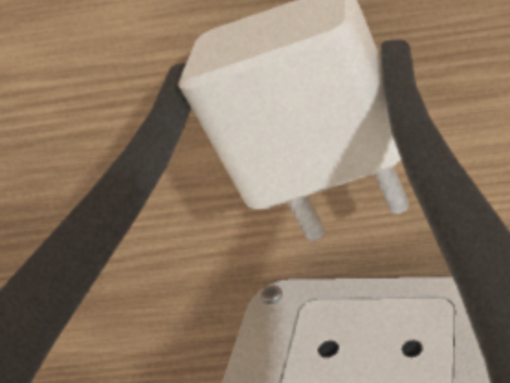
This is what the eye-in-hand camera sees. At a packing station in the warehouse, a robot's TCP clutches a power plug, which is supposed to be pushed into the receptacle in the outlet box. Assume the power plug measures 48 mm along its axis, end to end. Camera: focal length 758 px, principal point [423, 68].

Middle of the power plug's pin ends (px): [358, 221]
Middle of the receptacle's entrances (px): [370, 348]
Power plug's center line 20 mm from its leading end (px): [323, 148]
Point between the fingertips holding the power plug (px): [291, 60]
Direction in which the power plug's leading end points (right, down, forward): [0.31, 0.83, 0.47]
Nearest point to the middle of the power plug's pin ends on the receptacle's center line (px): [352, 247]
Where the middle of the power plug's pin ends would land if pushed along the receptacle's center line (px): [374, 321]
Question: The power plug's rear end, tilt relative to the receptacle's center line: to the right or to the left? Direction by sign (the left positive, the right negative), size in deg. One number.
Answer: 13
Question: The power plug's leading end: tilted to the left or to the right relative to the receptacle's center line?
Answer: Right
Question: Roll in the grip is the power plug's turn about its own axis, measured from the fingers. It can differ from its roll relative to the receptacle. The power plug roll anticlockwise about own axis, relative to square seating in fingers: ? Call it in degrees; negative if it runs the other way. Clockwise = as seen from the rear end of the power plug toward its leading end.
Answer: 0
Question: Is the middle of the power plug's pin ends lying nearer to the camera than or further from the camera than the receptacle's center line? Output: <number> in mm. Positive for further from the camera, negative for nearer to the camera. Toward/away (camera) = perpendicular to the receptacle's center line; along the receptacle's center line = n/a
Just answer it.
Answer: 7.6
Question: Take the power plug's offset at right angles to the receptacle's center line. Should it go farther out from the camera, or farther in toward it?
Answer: Farther in toward the camera, 7.6 mm.
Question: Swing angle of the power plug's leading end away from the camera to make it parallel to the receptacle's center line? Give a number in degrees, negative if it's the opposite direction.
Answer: 3
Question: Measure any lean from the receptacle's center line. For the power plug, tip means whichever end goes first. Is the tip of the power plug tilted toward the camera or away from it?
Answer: toward
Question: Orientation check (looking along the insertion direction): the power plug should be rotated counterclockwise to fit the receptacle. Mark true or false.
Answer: False
